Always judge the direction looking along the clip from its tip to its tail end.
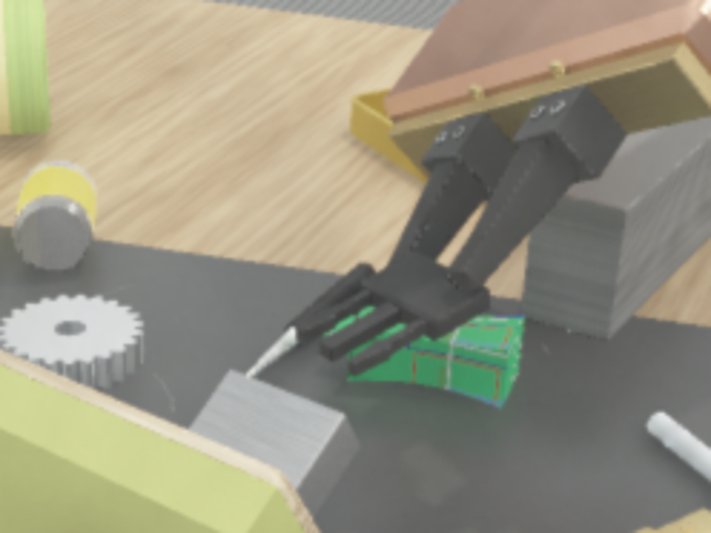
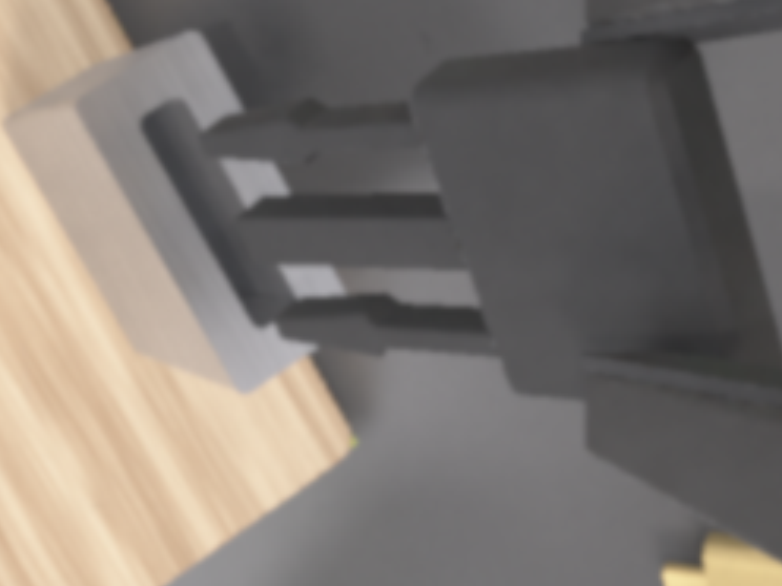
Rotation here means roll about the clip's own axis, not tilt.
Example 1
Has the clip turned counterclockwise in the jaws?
No
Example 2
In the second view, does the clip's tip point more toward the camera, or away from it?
Away
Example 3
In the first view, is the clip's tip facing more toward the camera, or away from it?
Toward
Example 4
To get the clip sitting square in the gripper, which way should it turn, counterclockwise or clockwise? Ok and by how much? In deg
30° counterclockwise
